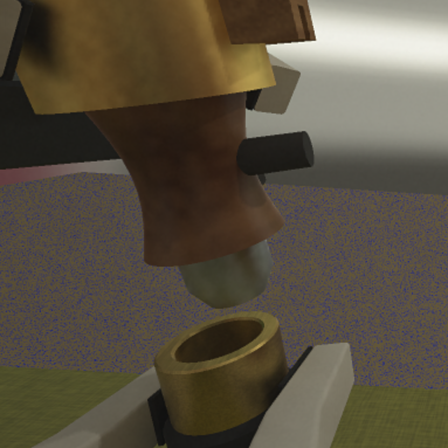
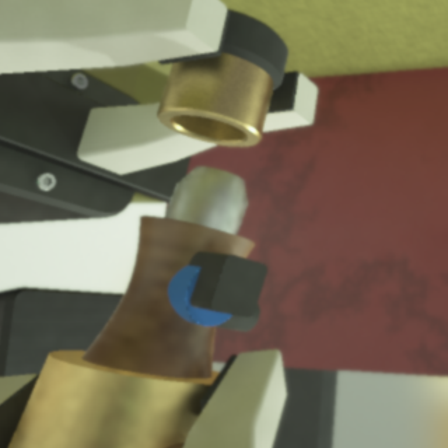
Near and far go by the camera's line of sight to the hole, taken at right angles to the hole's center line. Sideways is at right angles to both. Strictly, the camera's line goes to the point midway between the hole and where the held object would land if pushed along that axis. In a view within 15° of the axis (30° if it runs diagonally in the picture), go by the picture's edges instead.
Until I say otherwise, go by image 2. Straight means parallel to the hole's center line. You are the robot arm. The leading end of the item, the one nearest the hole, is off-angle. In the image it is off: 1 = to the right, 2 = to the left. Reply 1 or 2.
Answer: 1

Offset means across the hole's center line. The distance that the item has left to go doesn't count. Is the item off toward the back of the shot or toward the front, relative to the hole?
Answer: Toward the back

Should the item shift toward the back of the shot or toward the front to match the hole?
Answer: Toward the front

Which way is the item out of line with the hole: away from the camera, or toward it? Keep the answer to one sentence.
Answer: It is out of line away from the camera.

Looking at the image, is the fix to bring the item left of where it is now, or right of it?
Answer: The fix is to bring it left.
